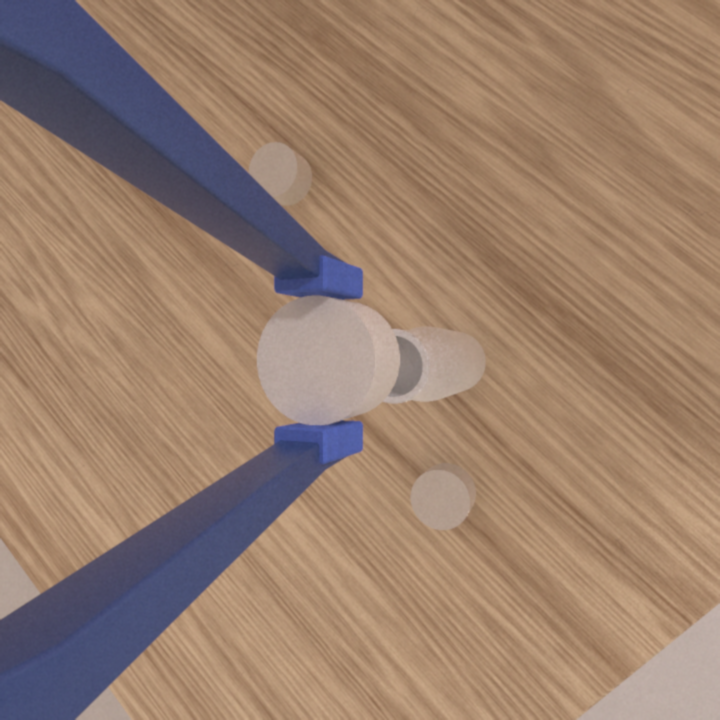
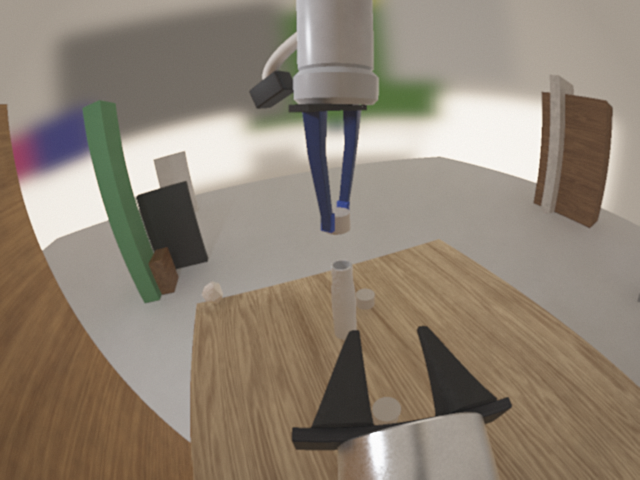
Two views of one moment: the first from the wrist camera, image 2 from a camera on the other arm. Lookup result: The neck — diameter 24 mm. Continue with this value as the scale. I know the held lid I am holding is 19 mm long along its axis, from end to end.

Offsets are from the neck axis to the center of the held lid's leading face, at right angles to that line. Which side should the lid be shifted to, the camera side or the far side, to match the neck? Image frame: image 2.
The far side, 2 mm.
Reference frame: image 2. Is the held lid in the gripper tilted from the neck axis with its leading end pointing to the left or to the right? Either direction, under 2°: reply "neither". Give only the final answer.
neither
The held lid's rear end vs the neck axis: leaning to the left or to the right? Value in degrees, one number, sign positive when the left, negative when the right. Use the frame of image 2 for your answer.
-1
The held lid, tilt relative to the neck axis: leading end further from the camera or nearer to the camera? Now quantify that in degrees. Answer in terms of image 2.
0°
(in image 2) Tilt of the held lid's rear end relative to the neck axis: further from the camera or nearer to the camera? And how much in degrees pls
0°
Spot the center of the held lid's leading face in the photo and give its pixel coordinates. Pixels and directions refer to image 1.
(345,358)
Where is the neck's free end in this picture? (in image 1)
(392,366)
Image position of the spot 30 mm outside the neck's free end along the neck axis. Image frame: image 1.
(361,368)
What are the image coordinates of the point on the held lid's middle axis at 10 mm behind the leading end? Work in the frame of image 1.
(329,359)
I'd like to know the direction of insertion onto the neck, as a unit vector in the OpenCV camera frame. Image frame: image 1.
[0.34, -0.01, 0.94]
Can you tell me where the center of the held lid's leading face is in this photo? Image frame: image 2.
(336,229)
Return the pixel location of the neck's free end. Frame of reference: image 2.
(341,264)
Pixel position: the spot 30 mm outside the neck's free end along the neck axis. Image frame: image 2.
(339,240)
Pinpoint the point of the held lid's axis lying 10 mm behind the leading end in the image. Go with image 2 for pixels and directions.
(336,220)
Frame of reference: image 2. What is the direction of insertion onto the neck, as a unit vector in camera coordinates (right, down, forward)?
[0.10, 0.89, 0.44]
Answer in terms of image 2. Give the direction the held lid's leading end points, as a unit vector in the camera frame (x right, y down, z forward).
[0.08, 0.89, 0.44]
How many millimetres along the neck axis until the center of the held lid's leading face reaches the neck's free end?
45 mm
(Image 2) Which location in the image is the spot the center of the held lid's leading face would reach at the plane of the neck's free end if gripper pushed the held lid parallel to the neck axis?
(339,265)
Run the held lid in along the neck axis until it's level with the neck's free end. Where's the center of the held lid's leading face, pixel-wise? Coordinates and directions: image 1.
(396,357)
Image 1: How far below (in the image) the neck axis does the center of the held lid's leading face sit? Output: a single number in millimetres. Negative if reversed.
-3
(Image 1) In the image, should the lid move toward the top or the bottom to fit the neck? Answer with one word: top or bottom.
bottom
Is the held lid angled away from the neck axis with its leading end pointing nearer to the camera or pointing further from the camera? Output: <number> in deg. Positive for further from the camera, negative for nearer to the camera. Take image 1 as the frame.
-1
